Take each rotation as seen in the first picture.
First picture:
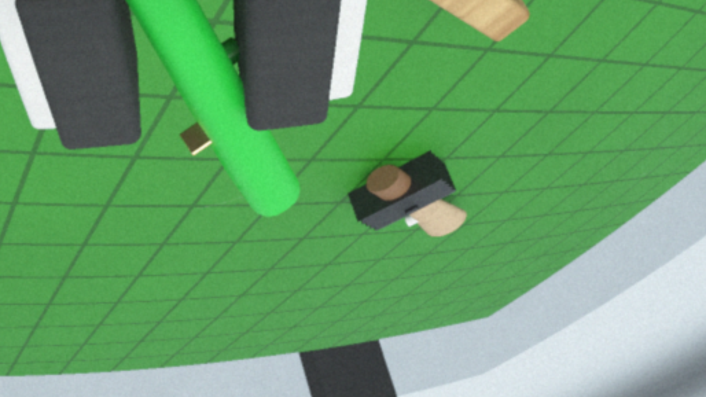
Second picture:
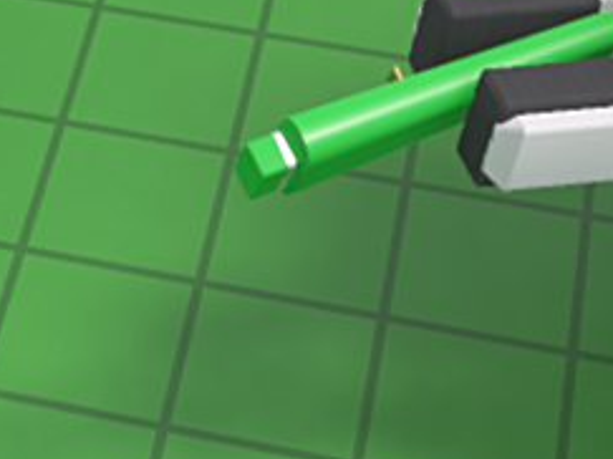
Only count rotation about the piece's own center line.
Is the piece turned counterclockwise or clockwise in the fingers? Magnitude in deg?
counterclockwise, 25°
